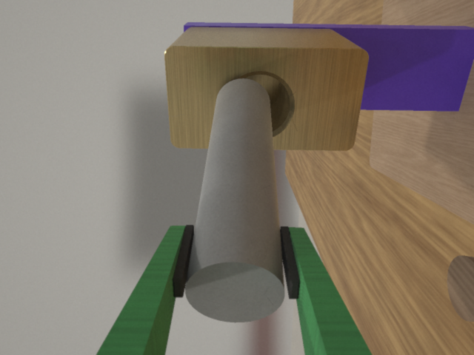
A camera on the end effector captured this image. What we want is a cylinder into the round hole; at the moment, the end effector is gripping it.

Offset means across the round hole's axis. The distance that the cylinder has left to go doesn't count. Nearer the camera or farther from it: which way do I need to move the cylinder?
Farther from it.

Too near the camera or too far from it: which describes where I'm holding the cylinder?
Too near the camera.

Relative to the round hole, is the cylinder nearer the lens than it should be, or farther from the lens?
Nearer

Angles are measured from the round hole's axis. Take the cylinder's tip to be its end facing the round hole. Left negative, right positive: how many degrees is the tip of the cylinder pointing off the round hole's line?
1.7°

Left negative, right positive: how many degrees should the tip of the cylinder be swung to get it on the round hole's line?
-1.7°

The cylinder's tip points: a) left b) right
b

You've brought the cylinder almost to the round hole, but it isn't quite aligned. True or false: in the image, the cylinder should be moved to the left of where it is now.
False

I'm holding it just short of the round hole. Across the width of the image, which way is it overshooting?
To the left.

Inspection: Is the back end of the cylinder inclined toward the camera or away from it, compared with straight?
The back end is inclined 9.8° away from the camera.

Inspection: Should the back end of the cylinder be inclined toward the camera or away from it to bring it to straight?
The back end should be inclined 9.8° toward the camera.

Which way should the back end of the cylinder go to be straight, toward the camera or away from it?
Toward the camera, by 9.8°.
